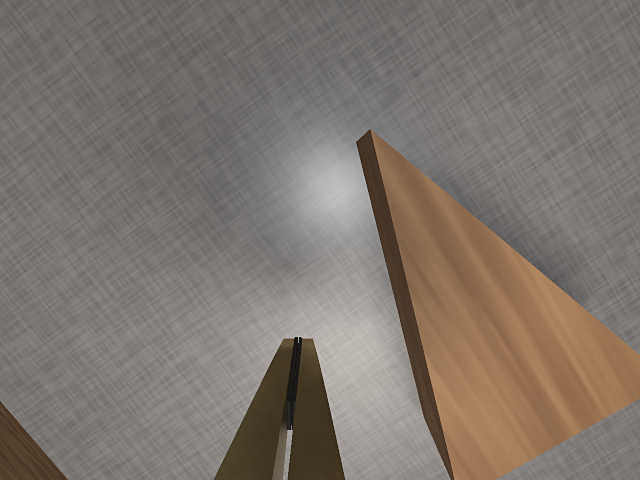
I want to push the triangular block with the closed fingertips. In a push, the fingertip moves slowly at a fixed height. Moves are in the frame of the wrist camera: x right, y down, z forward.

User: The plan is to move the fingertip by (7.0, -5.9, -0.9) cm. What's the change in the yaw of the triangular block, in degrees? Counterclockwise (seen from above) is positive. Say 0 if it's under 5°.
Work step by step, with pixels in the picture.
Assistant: The push goes from (298, 348) to (530, 158).
In the picture, it goes mostly right.
The center of mass is at (475, 319). Projected to the push's height, it's at (486, 329).
The push's line passes above the center of mass.
Pushing right, above the center of mass, turns it clockwise.
Answer: -45

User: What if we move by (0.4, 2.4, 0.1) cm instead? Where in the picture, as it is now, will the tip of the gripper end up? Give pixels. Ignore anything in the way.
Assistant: (311, 421)

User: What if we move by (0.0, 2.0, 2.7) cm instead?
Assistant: (302, 382)

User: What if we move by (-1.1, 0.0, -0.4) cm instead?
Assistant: (261, 351)

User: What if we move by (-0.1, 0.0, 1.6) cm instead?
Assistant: (298, 336)

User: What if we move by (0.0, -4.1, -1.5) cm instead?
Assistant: (294, 218)

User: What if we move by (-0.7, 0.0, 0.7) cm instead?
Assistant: (278, 342)
